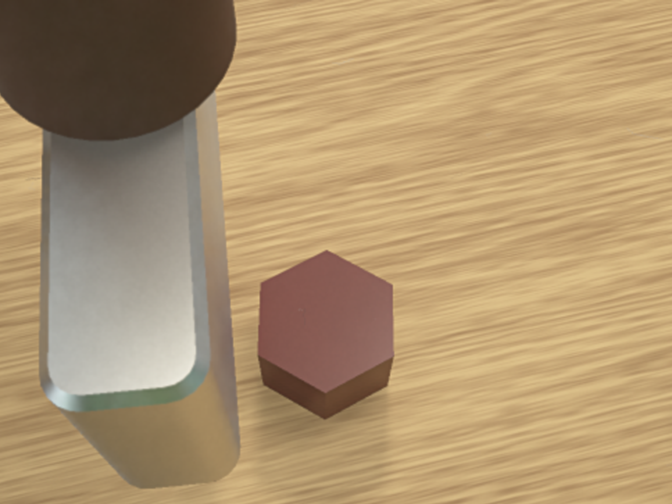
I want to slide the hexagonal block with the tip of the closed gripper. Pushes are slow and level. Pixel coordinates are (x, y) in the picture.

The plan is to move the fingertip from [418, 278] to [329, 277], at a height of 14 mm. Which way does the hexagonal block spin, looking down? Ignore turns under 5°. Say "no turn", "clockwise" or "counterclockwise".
counterclockwise
